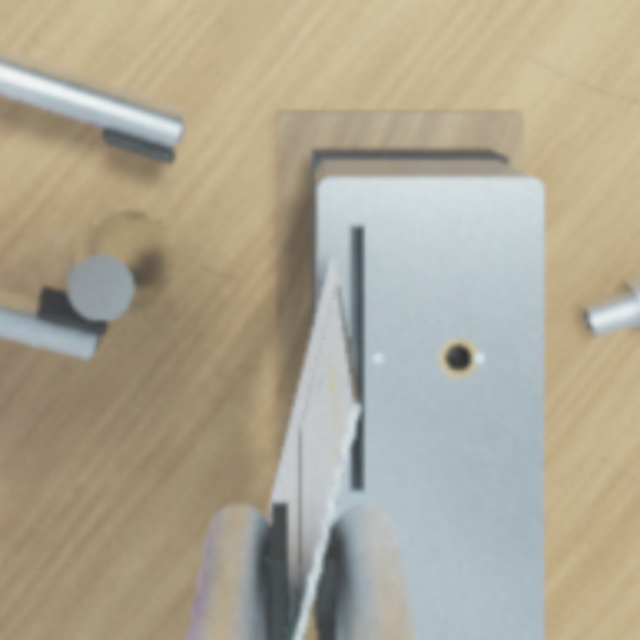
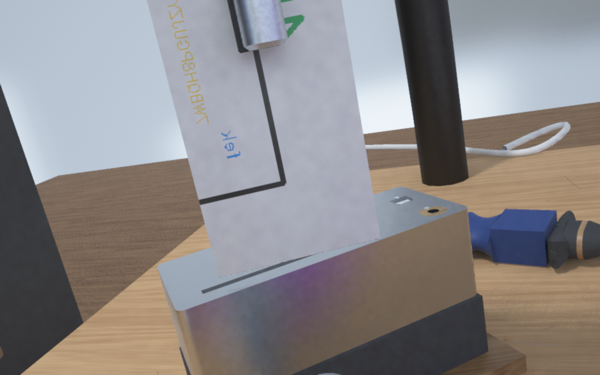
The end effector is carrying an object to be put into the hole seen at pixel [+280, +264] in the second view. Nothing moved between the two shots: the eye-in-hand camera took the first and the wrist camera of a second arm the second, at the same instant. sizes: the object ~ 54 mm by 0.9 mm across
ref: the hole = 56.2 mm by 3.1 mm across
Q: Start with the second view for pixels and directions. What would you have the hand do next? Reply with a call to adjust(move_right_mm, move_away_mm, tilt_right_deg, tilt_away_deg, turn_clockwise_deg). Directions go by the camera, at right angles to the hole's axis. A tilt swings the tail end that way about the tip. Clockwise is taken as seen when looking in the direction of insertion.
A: adjust(-7.2, 10.2, 0, 0, -14)
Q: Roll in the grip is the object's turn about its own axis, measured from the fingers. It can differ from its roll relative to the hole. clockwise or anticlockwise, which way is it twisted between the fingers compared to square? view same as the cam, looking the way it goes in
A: clockwise
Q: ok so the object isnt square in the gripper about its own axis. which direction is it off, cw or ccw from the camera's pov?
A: cw
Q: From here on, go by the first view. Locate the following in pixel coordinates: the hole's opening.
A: [357, 358]
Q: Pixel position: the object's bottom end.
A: [301, 384]
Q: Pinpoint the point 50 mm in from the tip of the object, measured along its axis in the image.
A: [301, 492]
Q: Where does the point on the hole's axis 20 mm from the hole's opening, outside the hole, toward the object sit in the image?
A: [363, 390]
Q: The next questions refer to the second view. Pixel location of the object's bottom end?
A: [300, 257]
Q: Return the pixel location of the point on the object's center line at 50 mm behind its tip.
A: [268, 105]
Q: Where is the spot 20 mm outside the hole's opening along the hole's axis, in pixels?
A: [268, 210]
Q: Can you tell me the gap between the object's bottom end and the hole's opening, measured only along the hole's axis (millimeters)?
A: 5.3 mm
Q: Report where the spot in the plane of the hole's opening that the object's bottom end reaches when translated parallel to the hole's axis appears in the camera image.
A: [303, 272]
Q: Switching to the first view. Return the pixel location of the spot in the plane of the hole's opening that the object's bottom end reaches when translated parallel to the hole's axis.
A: [301, 376]
